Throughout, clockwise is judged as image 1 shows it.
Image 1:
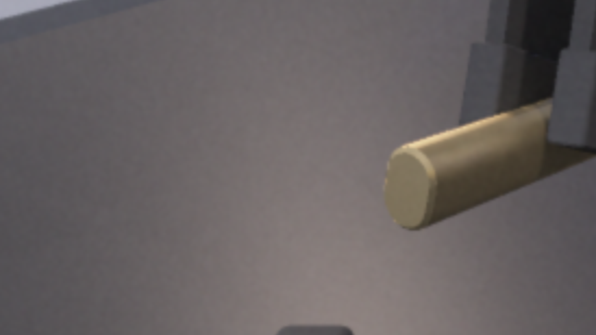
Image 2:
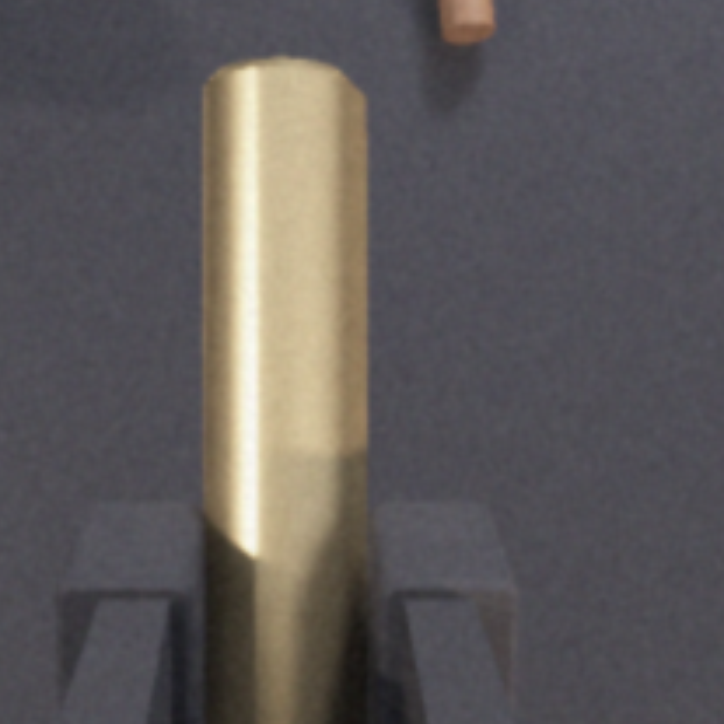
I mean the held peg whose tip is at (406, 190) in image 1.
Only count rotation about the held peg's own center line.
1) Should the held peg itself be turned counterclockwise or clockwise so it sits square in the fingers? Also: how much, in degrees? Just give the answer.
17° counterclockwise
